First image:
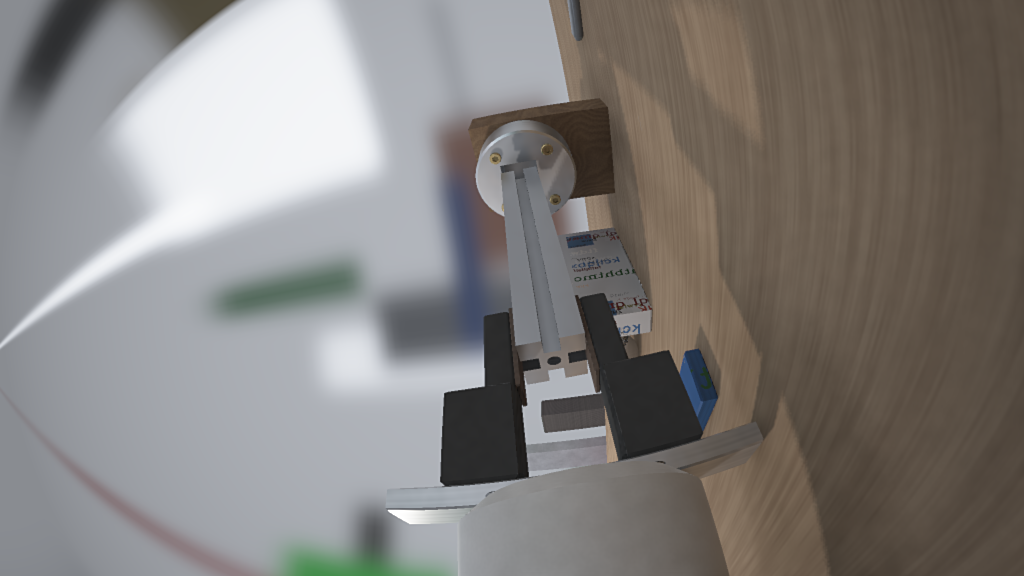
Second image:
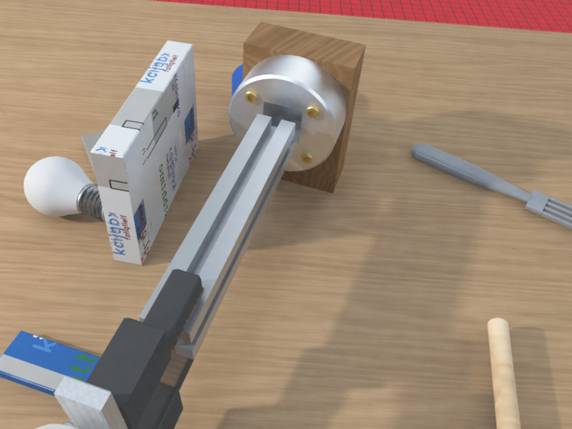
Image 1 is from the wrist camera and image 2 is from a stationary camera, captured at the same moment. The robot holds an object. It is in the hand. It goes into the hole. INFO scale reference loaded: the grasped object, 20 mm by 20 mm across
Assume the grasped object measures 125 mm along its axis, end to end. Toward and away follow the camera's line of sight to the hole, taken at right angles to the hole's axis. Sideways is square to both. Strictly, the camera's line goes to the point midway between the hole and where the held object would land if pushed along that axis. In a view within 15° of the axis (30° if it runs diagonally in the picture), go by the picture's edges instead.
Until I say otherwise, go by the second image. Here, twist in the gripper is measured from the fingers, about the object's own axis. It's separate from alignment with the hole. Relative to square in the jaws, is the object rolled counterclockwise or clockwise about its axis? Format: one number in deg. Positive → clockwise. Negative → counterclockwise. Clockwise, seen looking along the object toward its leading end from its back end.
0
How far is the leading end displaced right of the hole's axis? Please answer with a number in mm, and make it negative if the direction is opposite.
0
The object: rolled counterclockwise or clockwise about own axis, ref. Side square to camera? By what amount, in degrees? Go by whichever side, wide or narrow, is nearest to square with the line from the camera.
counterclockwise, 19°
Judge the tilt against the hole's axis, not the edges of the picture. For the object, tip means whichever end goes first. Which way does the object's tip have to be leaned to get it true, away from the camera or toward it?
Away
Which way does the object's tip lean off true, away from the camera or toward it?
Toward
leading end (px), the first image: (521, 185)
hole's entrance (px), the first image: (521, 178)
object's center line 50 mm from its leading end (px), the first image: (530, 230)
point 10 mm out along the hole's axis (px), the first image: (521, 185)
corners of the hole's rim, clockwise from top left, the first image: (499, 165), (535, 159), (541, 191), (507, 197)
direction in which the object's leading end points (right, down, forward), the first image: [-0.06, -0.64, 0.76]
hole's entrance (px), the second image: (281, 123)
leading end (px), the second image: (275, 133)
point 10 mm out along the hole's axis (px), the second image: (275, 133)
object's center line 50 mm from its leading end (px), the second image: (240, 200)
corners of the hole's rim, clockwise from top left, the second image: (263, 101), (302, 111), (299, 143), (262, 134)
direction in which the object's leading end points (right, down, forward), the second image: [0.31, -0.70, 0.64]
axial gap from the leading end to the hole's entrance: 10 mm
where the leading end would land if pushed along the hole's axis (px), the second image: (281, 123)
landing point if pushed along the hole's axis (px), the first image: (521, 178)
